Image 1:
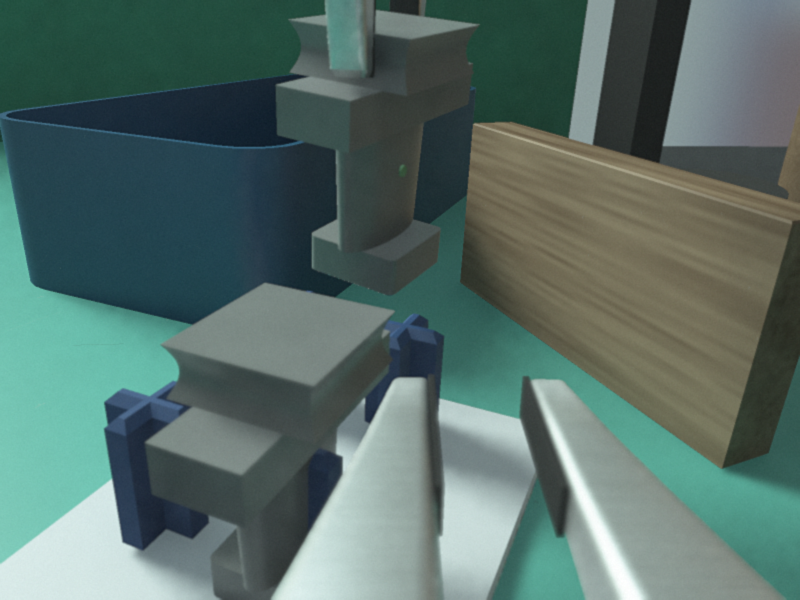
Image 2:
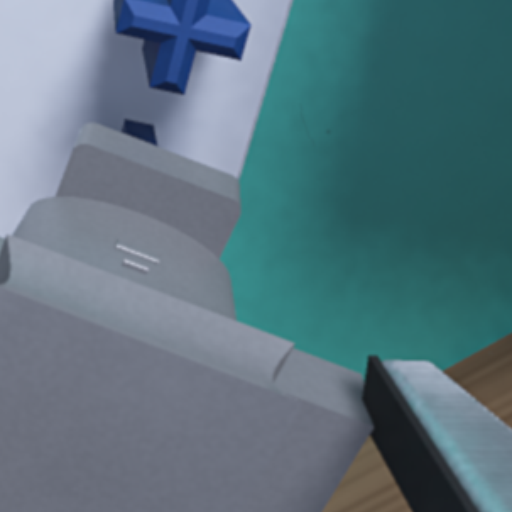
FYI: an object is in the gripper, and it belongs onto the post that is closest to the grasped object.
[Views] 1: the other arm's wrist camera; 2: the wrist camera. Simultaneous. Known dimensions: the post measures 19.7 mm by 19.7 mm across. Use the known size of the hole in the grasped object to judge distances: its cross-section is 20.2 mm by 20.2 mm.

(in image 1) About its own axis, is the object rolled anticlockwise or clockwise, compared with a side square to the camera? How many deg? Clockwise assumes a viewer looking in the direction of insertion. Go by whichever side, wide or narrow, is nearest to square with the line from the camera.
31° clockwise
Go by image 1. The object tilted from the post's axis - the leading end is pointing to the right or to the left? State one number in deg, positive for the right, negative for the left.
-1
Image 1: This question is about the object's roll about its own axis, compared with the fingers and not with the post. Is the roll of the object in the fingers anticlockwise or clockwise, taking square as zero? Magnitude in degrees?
18° clockwise
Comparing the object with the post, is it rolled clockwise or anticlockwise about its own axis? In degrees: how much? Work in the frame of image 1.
7° clockwise
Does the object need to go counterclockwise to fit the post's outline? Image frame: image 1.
Yes
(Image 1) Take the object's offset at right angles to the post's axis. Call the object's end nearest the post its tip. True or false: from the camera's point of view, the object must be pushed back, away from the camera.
False
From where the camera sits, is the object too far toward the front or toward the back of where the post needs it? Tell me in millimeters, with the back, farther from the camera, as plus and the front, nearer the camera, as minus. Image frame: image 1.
+1.0 mm
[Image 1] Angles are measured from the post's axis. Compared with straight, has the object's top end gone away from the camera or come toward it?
Toward
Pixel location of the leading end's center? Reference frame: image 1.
(376, 264)
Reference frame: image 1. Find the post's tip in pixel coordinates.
(405, 325)
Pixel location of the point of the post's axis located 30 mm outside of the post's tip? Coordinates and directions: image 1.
(411, 213)
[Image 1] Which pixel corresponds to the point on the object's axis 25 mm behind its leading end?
(380, 169)
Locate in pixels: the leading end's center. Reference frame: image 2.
(133, 220)
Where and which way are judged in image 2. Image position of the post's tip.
(132, 231)
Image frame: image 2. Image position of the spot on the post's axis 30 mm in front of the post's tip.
(139, 314)
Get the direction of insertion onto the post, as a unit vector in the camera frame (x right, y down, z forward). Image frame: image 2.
[0.05, -0.38, 0.92]
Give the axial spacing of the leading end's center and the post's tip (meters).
0.0160
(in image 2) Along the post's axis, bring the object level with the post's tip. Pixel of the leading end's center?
(130, 183)
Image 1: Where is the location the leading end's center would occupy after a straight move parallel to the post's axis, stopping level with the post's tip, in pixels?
(374, 322)
